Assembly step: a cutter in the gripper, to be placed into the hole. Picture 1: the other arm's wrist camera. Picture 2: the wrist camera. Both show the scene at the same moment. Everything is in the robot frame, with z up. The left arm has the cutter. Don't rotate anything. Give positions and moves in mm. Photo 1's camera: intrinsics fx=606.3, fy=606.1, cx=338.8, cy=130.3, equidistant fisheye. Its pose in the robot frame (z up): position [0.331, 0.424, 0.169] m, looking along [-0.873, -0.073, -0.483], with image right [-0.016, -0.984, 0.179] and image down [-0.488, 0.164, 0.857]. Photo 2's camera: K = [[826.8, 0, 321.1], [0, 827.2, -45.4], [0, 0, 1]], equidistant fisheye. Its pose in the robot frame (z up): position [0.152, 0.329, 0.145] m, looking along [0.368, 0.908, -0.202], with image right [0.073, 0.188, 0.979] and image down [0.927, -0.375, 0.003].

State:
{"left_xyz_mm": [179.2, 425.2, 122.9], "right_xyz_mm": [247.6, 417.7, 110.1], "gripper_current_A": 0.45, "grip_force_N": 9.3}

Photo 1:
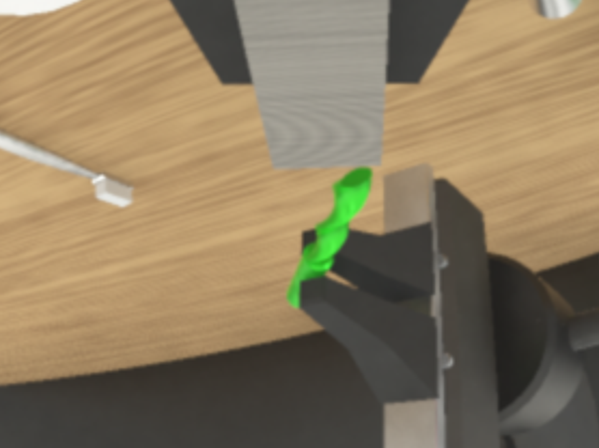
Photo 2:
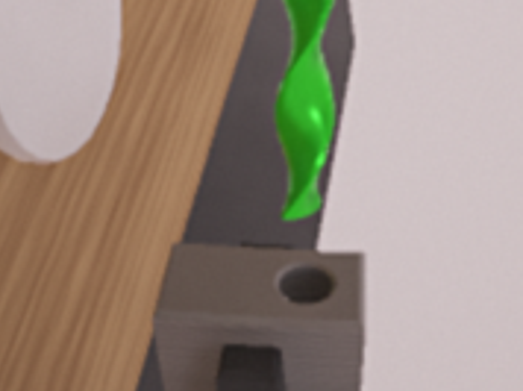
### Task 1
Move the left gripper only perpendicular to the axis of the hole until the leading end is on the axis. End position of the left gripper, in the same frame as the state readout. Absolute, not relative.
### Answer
[179.2, 430.3, 122.6]
